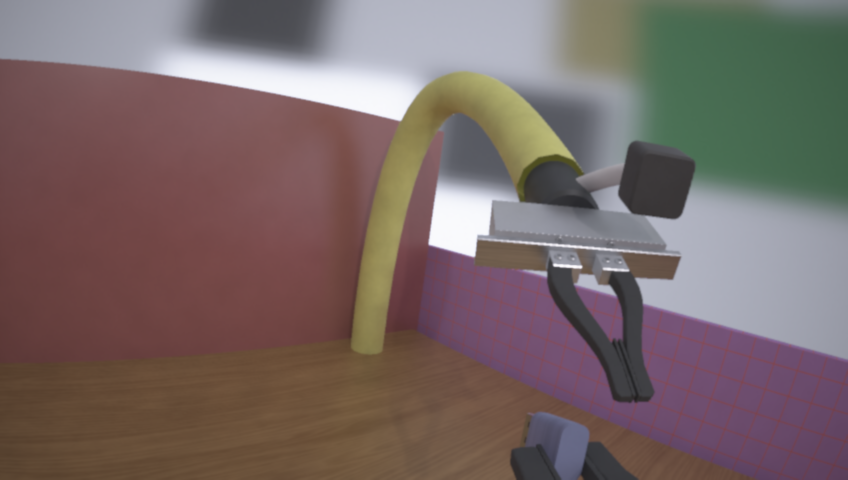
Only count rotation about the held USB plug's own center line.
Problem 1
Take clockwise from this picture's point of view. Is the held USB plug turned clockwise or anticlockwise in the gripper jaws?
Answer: clockwise
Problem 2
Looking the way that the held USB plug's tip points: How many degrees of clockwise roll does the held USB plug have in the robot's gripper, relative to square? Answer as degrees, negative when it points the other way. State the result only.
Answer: 11
